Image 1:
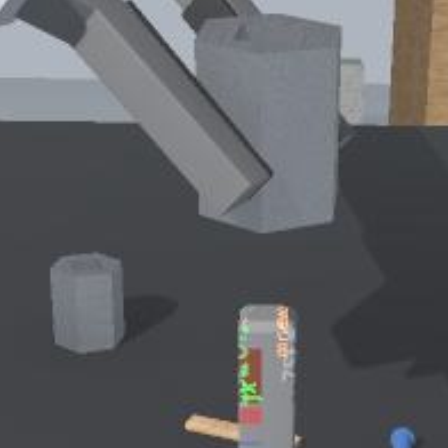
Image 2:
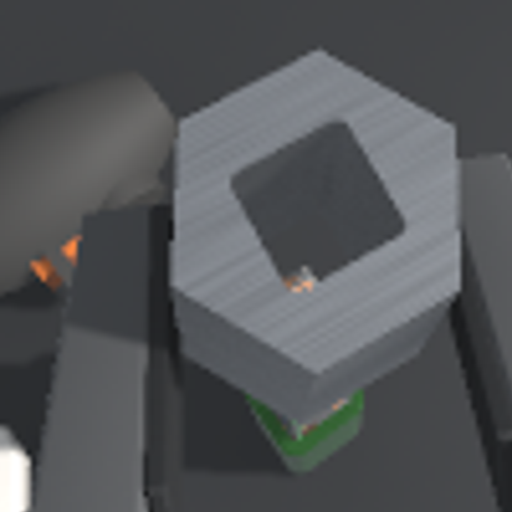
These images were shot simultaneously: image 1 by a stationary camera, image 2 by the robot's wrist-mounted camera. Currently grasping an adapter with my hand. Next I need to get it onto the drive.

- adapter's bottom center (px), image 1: (269, 204)
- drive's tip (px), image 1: (268, 313)
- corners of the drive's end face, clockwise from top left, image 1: (244, 303), (291, 304), (292, 322), (243, 322)
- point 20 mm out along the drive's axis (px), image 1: (269, 227)
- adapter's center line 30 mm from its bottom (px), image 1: (270, 63)
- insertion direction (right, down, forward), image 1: [-0.05, 0.91, 0.42]
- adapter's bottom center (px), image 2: (300, 284)
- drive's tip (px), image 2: (292, 328)
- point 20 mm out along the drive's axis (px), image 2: (288, 303)
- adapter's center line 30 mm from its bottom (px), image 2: (314, 220)
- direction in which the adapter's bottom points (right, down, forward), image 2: [-0.08, 0.45, 0.89]
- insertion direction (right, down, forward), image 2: [-0.02, 0.41, 0.91]
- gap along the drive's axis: 26 mm
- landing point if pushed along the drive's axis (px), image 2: (304, 318)
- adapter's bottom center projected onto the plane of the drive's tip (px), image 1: (268, 316)
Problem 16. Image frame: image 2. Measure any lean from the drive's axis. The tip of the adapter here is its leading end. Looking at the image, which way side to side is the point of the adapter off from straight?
Left
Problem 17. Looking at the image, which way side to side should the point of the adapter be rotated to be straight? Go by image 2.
Right
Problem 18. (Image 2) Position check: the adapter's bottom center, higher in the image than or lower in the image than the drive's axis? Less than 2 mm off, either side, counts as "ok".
ok
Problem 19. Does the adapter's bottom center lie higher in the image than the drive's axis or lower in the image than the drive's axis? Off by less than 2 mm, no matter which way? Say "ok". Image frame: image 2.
ok
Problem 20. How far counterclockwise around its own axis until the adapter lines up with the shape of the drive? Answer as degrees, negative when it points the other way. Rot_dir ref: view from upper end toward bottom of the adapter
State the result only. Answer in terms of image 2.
6
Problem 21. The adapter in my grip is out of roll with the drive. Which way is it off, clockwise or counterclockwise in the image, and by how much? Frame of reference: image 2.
Clockwise, by 6°.
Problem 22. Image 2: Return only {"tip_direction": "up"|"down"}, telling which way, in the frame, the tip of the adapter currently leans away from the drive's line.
{"tip_direction": "down"}
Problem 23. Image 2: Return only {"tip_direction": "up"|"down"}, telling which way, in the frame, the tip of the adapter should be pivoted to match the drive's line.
{"tip_direction": "up"}
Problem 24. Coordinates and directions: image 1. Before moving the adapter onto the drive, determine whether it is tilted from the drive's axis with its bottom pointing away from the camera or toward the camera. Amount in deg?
away, 4°
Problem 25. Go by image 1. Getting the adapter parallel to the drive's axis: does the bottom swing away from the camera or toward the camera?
toward
